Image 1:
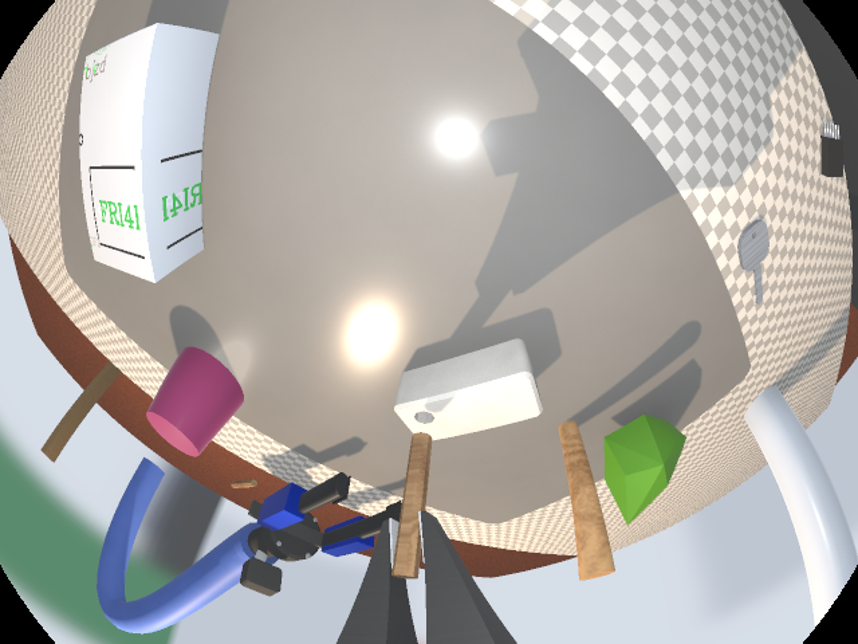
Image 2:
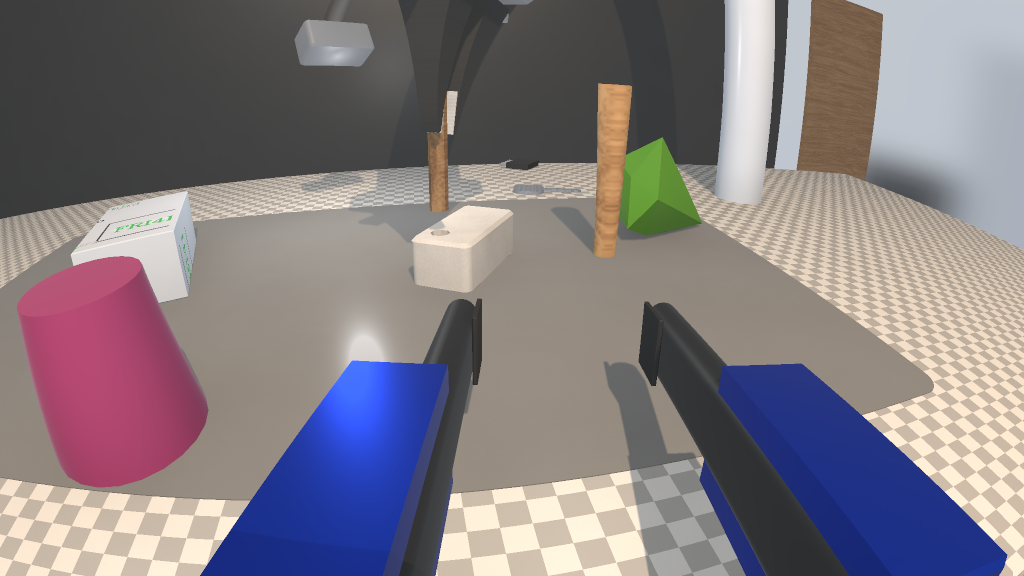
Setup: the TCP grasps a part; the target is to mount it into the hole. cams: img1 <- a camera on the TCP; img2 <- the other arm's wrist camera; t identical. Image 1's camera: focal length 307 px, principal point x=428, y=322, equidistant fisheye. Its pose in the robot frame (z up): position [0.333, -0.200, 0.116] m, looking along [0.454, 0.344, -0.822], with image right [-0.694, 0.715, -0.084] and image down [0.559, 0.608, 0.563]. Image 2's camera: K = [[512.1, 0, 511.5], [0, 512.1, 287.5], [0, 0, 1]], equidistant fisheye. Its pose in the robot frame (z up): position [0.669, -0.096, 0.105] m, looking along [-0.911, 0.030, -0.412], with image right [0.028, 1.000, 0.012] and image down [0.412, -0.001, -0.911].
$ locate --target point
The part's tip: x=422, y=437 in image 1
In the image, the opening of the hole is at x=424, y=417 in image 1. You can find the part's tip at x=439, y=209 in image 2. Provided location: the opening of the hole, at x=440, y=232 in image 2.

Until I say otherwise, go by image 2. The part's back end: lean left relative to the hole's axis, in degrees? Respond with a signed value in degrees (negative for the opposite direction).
0

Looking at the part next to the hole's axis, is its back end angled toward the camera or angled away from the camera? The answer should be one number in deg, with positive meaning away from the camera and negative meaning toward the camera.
0
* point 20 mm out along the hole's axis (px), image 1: x=419, y=452
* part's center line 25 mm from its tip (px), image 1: x=416, y=486
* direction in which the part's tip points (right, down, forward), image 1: [0.08, -0.57, 0.82]
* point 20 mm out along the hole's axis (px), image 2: x=438, y=194
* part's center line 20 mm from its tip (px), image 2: x=438, y=170
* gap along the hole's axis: 12 mm
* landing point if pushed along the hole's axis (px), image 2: x=440, y=232
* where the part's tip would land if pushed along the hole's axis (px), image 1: x=424, y=417
